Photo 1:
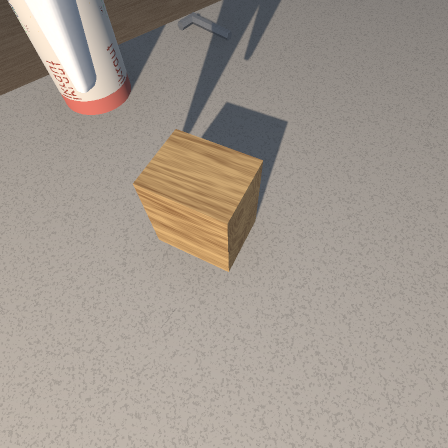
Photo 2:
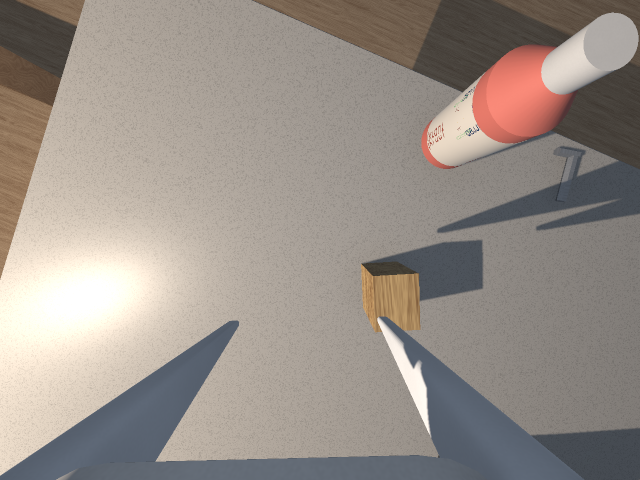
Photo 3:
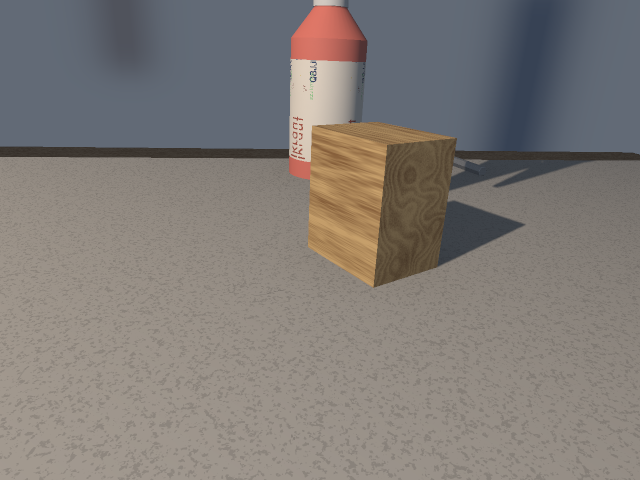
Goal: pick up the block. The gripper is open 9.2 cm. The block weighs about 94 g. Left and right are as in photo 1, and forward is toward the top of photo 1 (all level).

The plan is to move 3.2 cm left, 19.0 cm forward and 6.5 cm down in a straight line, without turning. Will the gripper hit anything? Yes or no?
No
